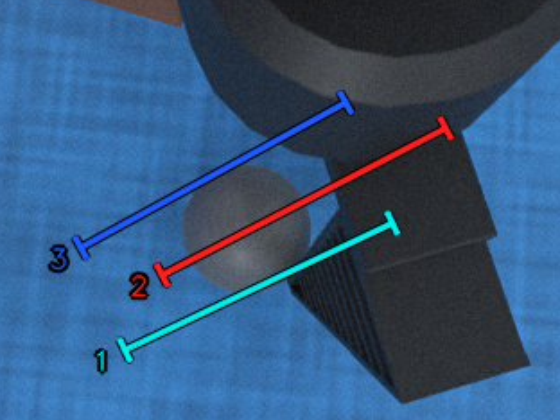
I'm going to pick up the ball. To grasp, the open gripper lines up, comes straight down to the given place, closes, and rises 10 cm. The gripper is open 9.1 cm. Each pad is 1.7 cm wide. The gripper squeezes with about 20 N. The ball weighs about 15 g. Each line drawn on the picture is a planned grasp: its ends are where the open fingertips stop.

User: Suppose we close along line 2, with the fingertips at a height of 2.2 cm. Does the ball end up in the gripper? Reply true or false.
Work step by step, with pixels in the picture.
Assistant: Open fingertips: (162, 275) and (445, 128)
Way in: clear.
The fingers overlap it by 1.4 cm from their tips.
Width at the pads: 3.4 cm
Once gripped, the pads press on it about 10° from head-on.
Weight: about 15 g
Center of mass: (246, 229), 0.1 cm horizontally from the middle of where it's gripped
The pads can hold that.
Answer: true
